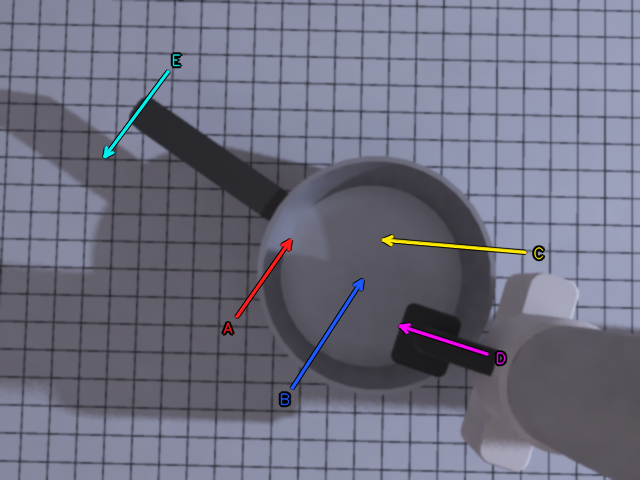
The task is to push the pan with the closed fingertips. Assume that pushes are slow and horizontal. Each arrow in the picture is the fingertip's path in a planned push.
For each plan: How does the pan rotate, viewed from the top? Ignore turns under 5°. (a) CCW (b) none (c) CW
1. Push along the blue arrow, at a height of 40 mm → b
